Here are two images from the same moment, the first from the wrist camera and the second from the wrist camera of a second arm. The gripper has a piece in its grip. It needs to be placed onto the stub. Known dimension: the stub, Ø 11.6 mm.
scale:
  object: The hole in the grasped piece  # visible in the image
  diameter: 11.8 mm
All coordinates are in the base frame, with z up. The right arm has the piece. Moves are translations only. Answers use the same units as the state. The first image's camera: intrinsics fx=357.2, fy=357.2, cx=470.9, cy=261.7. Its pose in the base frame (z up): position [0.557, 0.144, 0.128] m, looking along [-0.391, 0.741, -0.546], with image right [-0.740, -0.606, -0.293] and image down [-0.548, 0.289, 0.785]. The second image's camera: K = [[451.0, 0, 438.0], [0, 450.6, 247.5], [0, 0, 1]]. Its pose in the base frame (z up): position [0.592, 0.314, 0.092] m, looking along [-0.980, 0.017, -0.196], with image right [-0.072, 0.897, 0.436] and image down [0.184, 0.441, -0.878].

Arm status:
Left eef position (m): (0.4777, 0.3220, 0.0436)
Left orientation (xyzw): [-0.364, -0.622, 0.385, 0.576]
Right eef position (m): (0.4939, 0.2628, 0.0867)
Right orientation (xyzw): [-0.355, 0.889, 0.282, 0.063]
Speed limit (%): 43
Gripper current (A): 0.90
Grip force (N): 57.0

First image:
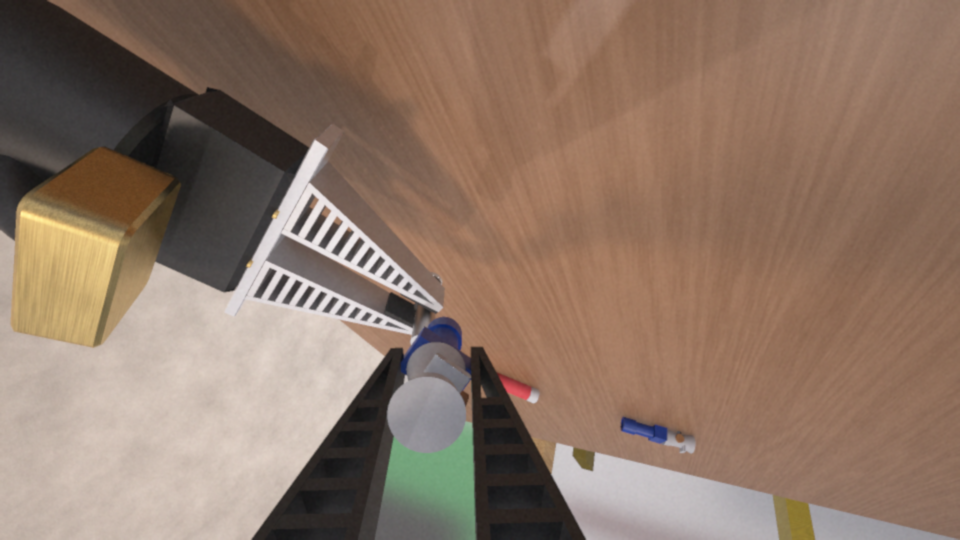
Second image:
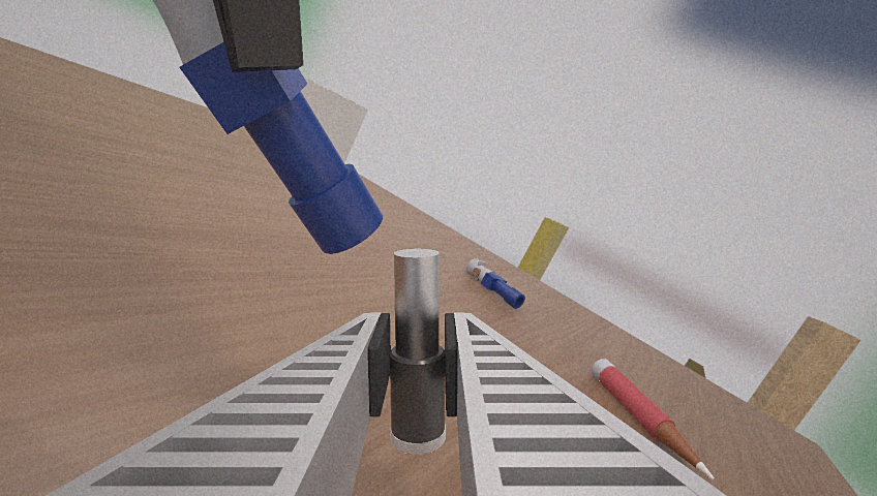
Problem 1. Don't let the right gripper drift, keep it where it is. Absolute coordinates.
(0.4939, 0.2628, 0.0867)
